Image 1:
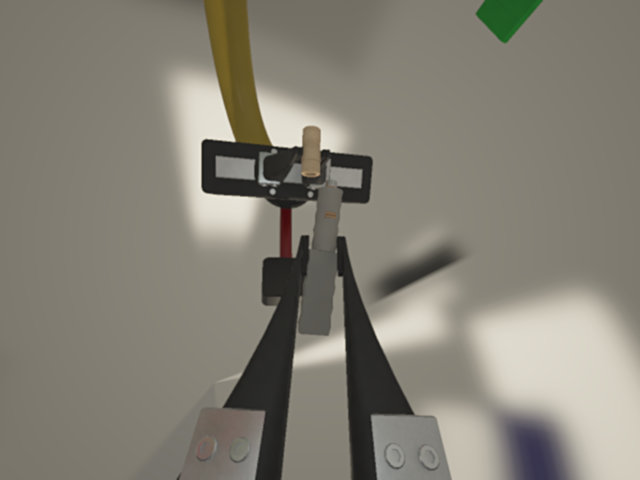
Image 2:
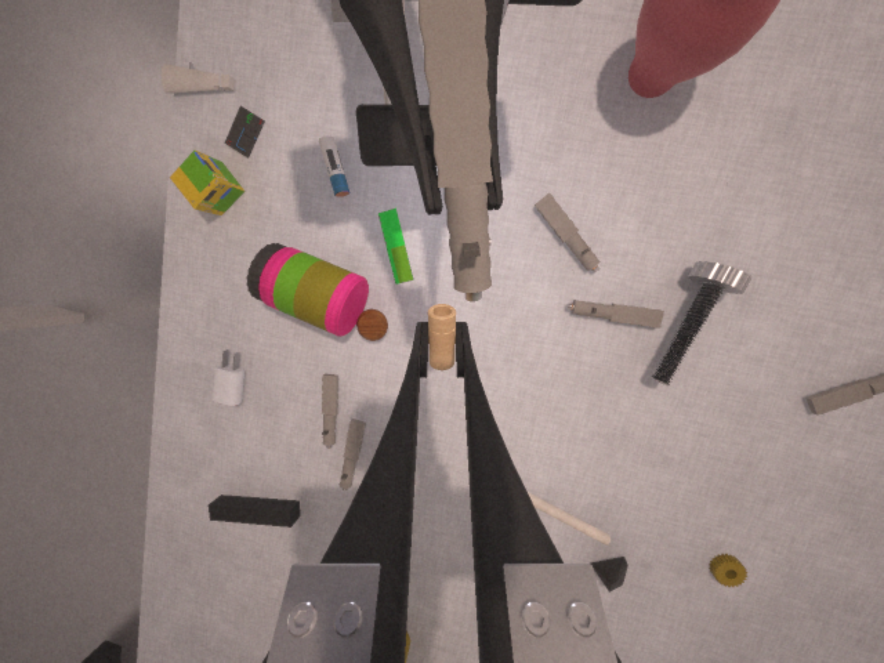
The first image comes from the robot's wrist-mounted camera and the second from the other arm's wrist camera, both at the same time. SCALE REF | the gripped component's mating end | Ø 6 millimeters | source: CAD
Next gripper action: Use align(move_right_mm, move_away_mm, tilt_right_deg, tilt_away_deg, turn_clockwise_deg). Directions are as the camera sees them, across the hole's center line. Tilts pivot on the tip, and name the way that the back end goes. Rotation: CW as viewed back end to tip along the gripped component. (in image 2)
align(-10.8, -3.1, 7, -4, 0)
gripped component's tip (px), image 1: [331, 181]
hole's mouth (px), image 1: [310, 174]
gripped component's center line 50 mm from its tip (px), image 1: [320, 276]
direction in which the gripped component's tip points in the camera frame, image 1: [0.12, -0.99, 0.12]
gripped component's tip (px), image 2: [473, 297]
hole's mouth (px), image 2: [442, 310]
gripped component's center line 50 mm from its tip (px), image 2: [460, 132]
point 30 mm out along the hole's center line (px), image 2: [442, 224]
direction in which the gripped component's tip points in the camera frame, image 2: [0.12, 0.85, 0.52]
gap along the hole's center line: 3.6 mm
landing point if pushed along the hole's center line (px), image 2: [473, 306]
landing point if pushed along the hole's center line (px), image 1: [331, 174]
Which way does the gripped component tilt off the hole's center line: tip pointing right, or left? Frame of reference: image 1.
right
